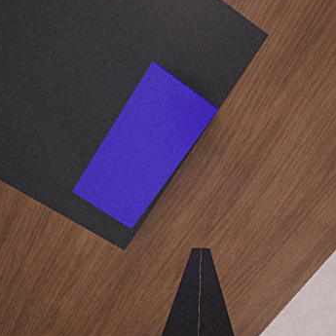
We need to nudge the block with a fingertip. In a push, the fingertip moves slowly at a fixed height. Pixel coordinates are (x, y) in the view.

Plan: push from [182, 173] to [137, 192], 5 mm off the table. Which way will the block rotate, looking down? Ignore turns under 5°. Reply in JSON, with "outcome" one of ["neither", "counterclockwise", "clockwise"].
{"outcome": "clockwise"}
